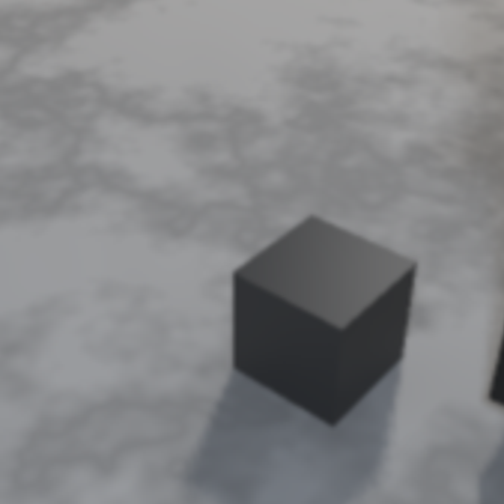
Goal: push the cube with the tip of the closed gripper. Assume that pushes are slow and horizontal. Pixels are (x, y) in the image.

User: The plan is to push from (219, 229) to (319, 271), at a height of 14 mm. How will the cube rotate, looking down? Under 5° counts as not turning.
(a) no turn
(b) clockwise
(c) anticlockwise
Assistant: b
